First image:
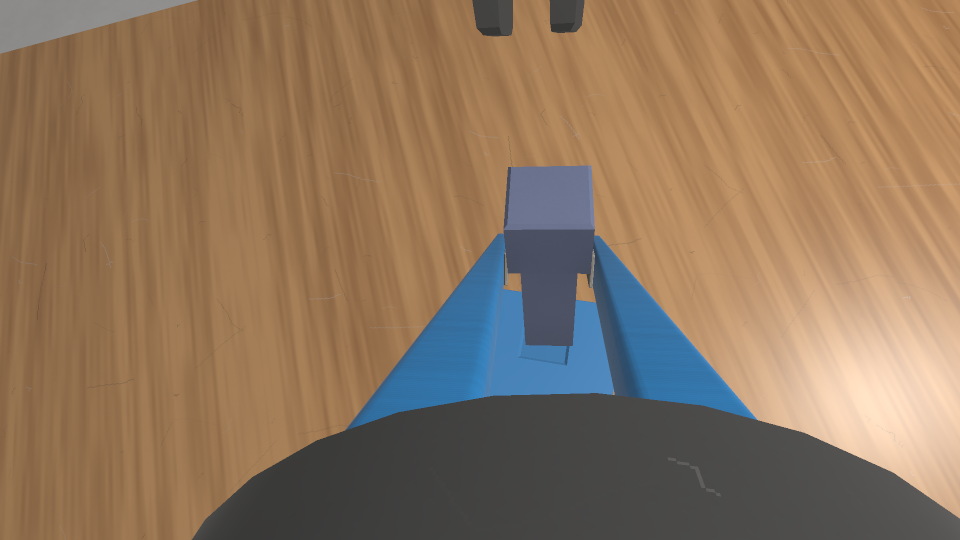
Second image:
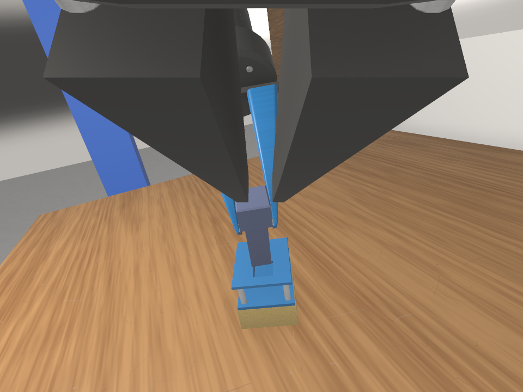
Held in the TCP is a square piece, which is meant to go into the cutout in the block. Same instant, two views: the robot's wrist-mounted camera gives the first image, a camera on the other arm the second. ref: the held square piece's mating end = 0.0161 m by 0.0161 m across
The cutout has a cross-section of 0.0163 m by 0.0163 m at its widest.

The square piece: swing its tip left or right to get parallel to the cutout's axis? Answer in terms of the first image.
Left
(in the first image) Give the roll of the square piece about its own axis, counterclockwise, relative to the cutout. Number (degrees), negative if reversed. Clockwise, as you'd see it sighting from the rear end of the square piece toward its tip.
7
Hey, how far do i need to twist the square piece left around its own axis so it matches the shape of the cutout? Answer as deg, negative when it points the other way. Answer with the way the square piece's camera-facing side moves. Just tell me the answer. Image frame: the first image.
7
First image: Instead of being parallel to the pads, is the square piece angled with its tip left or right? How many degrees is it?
Right, 2°
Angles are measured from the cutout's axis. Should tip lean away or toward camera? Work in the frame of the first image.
away
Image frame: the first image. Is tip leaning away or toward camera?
toward
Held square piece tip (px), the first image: (549, 325)
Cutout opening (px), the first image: (545, 338)
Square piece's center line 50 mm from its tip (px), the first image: (549, 233)
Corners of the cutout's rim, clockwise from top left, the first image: (527, 314), (570, 321), (564, 362), (520, 355)
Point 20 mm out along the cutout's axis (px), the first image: (547, 318)
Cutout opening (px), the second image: (263, 268)
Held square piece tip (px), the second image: (260, 257)
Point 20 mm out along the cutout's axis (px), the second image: (260, 250)
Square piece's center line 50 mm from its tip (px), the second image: (254, 214)
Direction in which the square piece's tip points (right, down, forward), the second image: [0.09, 0.75, 0.66]
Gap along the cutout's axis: 13.0 mm
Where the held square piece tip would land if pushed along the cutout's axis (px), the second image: (262, 268)
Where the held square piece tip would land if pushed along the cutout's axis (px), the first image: (547, 337)
